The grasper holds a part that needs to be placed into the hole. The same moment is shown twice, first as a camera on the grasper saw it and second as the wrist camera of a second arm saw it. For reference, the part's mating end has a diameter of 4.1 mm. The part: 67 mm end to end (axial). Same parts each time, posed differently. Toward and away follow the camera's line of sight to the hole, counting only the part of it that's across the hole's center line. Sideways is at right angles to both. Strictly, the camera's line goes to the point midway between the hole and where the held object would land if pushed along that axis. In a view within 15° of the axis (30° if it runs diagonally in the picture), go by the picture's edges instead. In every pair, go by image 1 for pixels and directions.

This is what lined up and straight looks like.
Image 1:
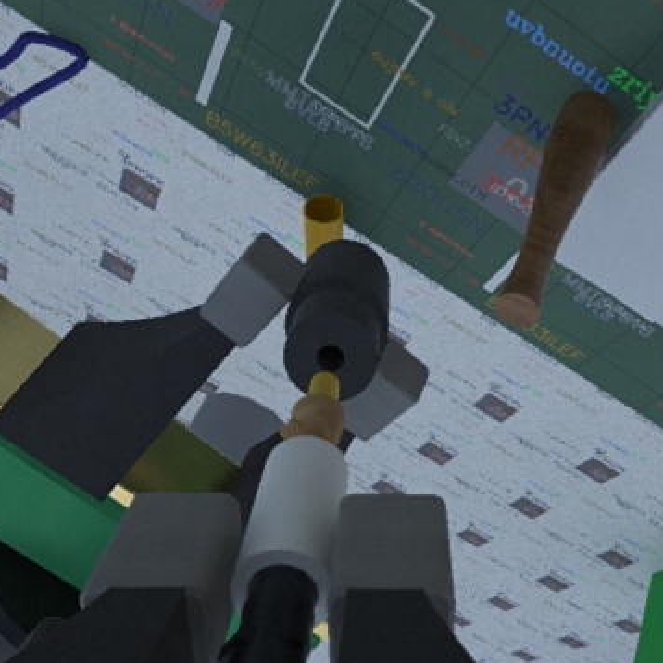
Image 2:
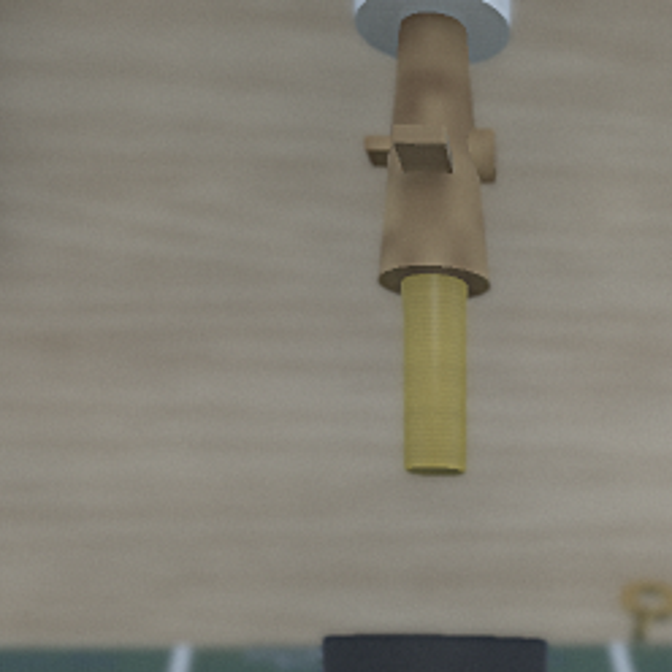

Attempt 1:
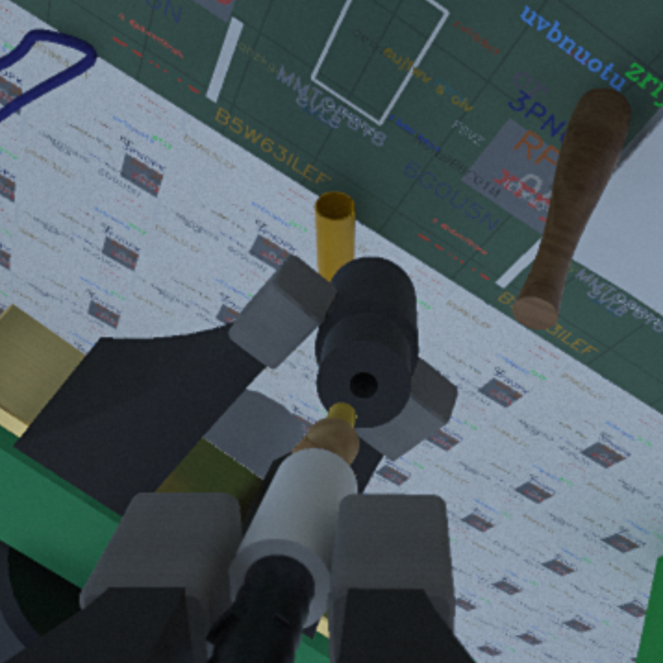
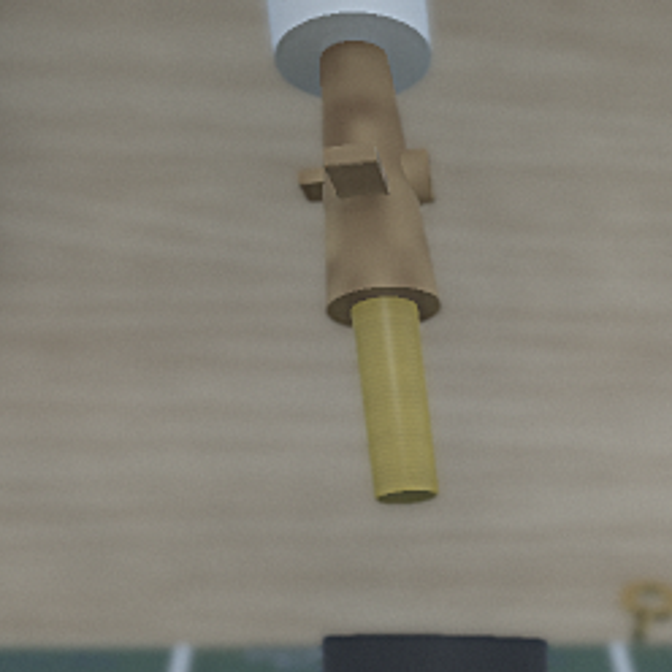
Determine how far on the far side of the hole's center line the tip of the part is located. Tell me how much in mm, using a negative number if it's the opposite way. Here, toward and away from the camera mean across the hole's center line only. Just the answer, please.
1
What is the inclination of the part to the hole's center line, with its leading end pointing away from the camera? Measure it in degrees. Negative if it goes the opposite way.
7

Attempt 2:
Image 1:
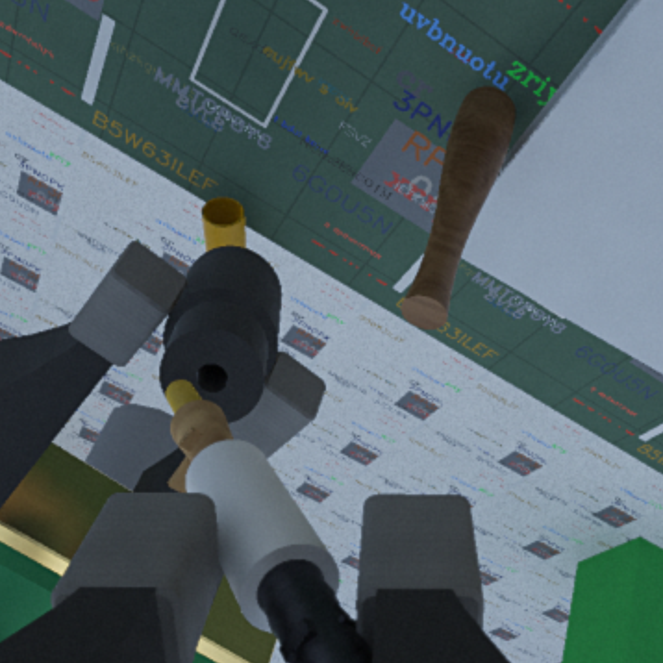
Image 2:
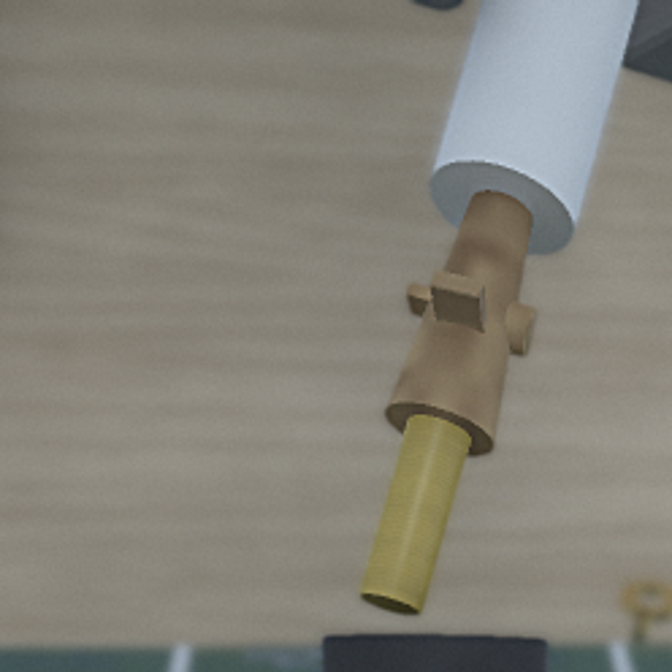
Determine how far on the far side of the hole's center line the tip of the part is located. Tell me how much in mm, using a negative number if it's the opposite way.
3

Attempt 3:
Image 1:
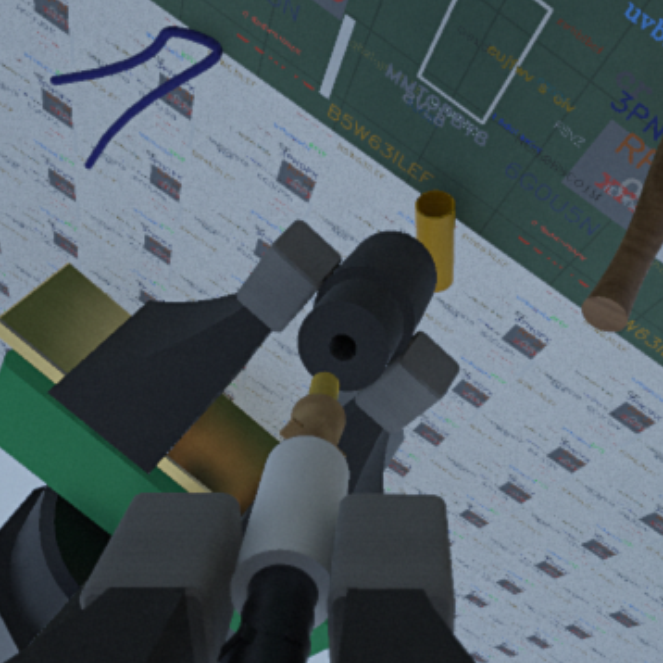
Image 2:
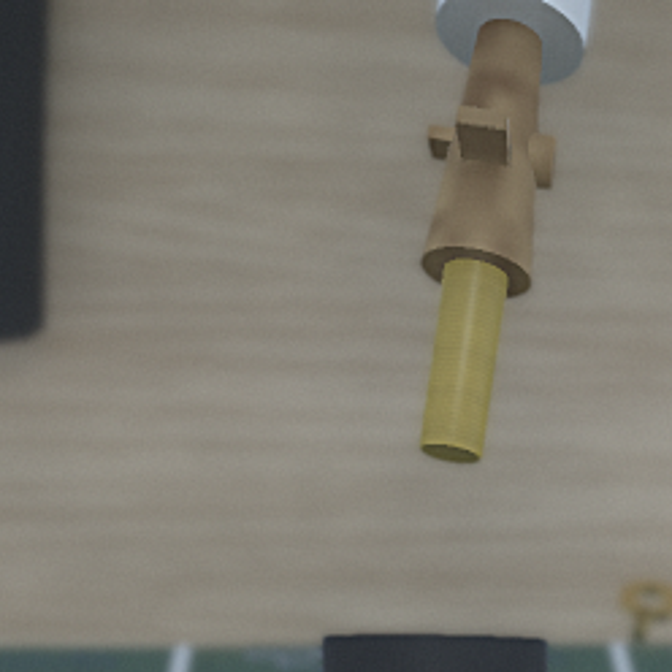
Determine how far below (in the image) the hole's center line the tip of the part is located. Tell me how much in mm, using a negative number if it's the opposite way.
1

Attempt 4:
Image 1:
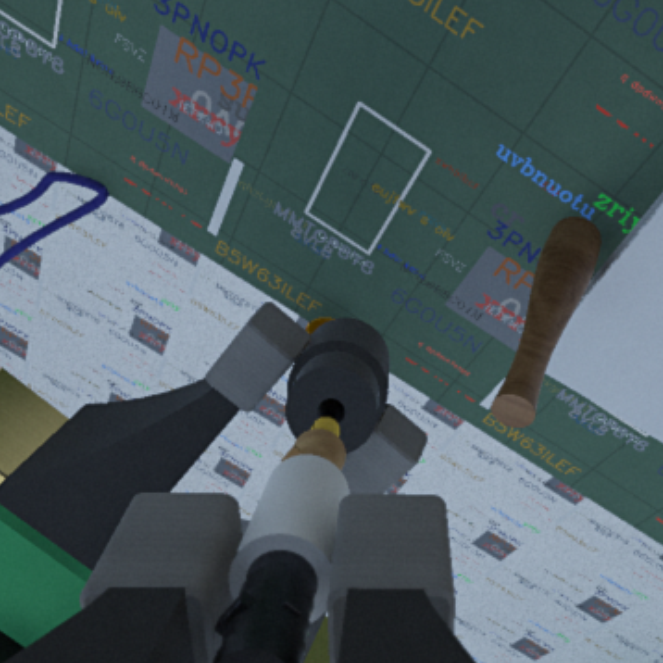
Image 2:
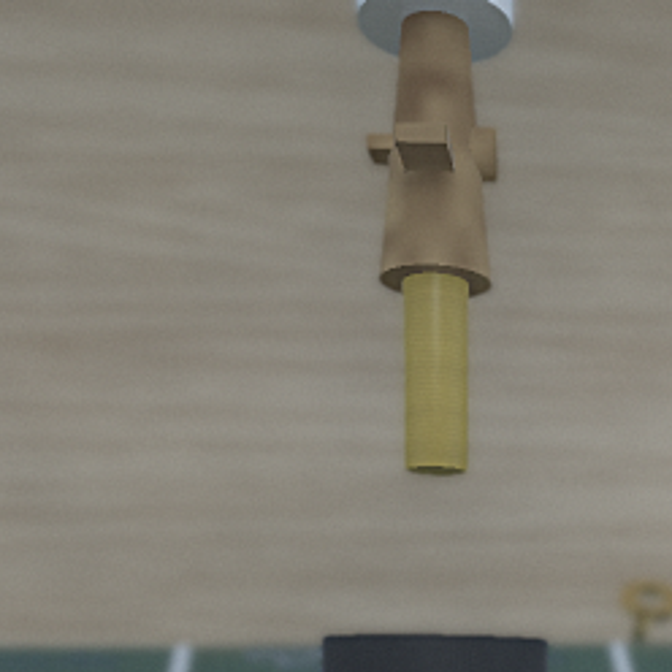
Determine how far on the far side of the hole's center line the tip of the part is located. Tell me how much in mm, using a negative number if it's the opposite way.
0
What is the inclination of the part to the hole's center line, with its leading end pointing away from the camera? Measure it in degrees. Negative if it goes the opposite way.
0
